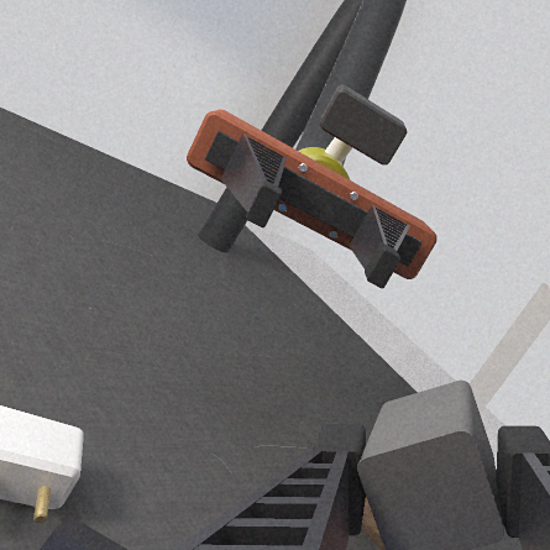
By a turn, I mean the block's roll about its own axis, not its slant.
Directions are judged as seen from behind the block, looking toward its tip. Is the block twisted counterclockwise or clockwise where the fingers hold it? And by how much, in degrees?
Counterclockwise, 19.3°

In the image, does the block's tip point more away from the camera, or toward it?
Away

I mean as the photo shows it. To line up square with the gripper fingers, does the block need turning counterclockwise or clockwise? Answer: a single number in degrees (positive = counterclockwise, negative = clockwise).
-19.3

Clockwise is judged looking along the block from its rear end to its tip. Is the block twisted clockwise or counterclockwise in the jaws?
Counterclockwise
